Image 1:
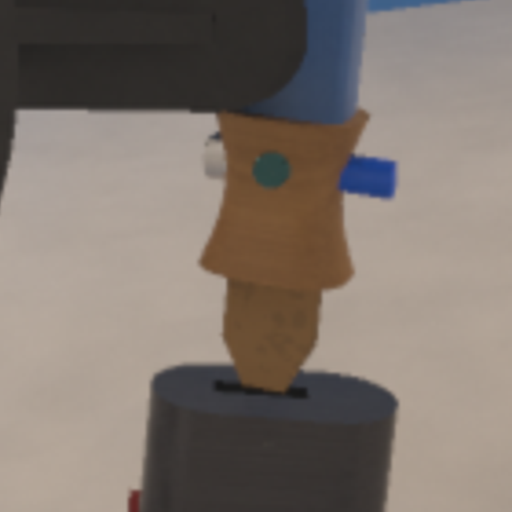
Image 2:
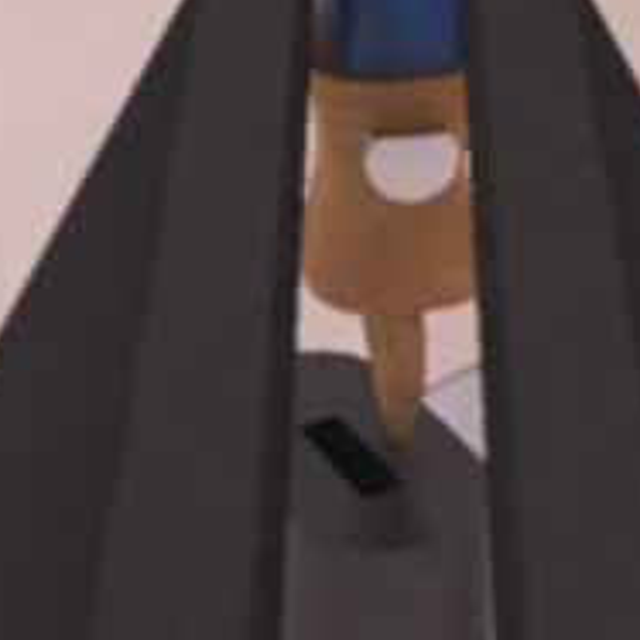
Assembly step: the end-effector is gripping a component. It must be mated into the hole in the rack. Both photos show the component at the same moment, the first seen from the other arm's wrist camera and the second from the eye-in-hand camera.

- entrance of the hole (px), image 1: (260, 389)
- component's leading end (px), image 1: (264, 386)
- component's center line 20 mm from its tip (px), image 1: (282, 209)
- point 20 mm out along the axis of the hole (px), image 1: (278, 216)
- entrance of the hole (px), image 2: (350, 456)
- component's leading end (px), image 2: (393, 418)
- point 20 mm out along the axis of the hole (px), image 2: (342, 212)
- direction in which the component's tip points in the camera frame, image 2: [0.01, 0.95, 0.33]
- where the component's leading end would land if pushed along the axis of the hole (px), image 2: (394, 439)
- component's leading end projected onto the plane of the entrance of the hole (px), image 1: (263, 402)
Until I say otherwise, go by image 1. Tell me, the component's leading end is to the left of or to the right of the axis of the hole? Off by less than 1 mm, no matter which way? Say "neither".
neither
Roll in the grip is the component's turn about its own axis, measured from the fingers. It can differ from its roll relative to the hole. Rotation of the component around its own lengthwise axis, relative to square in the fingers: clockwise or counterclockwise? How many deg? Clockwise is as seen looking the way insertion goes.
11 degrees counterclockwise
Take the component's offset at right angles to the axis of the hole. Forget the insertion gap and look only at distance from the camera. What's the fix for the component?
Move it away from the camera.
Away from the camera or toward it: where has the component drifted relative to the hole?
Toward it
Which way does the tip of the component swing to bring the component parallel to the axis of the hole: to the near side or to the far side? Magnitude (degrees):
0 degrees
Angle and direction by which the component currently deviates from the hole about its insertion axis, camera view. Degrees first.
18° clockwise
